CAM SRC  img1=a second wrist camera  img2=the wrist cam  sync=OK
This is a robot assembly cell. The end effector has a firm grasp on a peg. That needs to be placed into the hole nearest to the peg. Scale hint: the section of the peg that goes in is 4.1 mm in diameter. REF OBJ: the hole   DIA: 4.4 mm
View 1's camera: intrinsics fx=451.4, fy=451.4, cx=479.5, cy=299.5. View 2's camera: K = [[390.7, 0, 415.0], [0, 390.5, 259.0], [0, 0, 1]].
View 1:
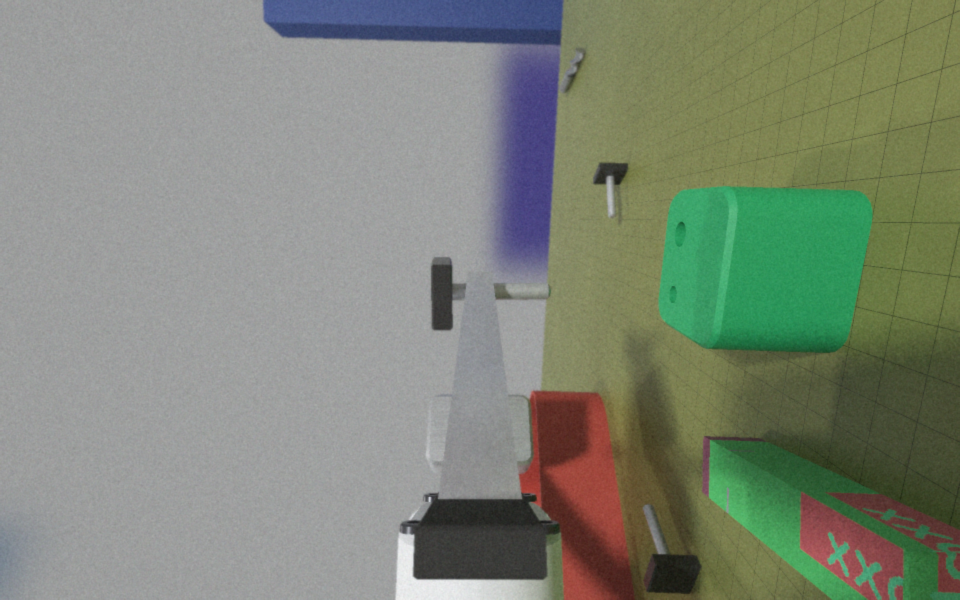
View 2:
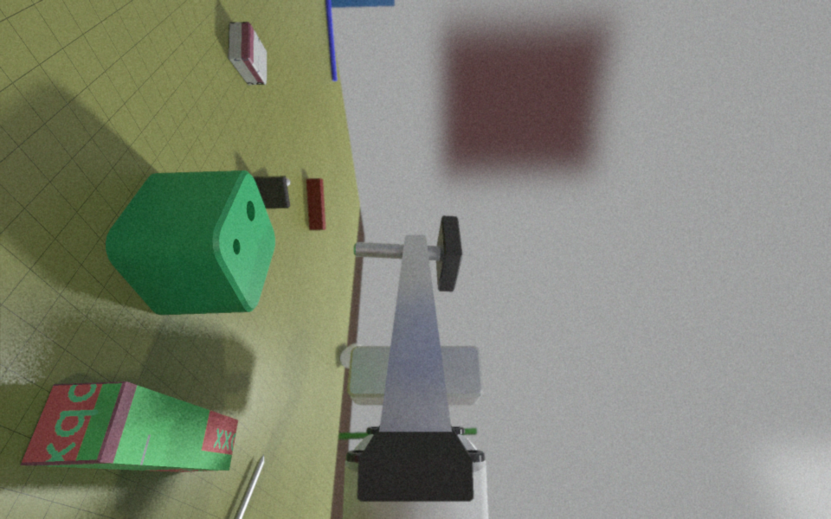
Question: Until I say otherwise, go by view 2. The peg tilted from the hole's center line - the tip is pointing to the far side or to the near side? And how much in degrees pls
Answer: Near side, 3 degrees
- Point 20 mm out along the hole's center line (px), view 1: (592, 291)
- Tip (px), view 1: (549, 291)
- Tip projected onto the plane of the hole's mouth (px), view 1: (677, 295)
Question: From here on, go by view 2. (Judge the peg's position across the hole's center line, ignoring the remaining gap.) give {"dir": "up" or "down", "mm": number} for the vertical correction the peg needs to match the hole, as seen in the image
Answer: {"dir": "up", "mm": 1.7}
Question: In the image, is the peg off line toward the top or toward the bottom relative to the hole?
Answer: Toward the bottom
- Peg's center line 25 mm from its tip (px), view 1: (447, 291)
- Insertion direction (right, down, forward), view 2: [-1.00, 0.03, -0.01]
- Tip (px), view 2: (353, 249)
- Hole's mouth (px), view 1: (673, 294)
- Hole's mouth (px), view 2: (236, 246)
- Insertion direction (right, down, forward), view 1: [1.00, 0.03, -0.01]
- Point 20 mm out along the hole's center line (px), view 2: (310, 244)
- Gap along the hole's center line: 31.3 mm
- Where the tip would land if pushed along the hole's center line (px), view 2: (240, 253)
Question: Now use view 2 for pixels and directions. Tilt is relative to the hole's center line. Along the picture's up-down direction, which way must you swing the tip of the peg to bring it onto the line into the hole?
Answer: Downward
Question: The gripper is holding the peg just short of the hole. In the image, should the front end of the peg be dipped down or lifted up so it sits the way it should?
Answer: down
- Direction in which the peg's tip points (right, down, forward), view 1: [1.00, -0.01, 0.08]
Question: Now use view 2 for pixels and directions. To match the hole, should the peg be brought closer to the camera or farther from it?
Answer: Closer
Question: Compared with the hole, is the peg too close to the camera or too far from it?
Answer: Too far
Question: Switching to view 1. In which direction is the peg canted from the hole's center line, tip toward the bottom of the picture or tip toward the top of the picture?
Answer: Up
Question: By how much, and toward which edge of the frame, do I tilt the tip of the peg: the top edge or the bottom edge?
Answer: 2° toward the bottom edge
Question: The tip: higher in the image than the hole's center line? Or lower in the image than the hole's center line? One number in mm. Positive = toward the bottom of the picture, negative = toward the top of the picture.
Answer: +0.2
